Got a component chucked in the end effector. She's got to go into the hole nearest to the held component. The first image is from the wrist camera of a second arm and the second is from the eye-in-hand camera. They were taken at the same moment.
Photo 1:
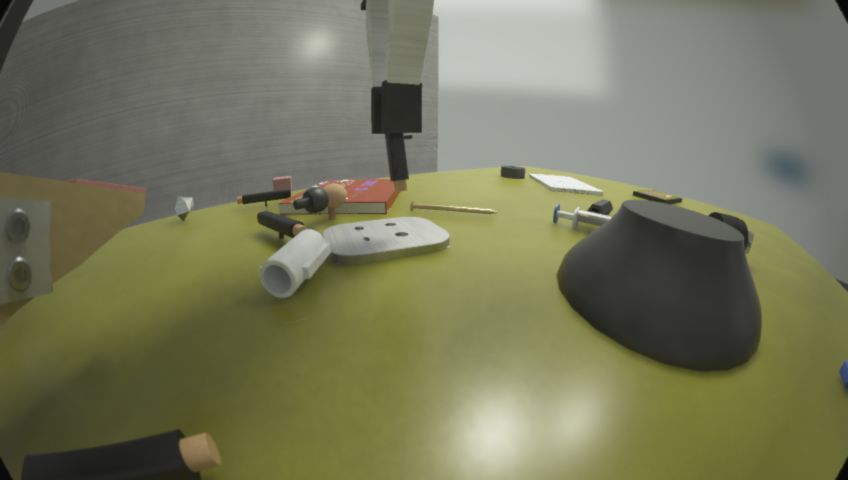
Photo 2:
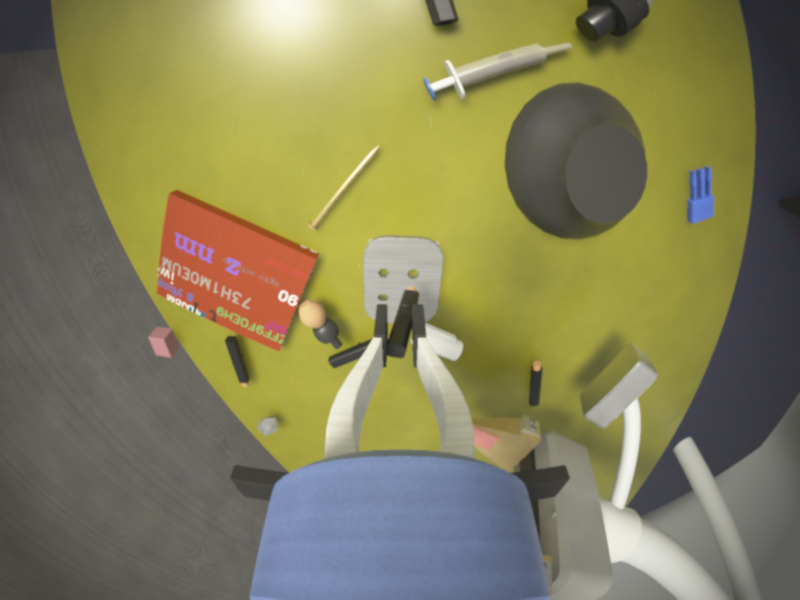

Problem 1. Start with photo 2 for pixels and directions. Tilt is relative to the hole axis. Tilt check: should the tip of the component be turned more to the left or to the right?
left

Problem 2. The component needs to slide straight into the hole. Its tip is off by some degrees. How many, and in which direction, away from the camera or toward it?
2 degrees, toward the camera.

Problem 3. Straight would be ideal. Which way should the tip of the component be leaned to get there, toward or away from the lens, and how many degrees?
Away from the lens, 2°

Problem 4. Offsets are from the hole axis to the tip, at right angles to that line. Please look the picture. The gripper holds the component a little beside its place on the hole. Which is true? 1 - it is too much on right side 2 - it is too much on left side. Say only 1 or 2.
2

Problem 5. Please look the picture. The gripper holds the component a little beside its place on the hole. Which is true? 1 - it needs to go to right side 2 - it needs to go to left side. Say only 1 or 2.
1
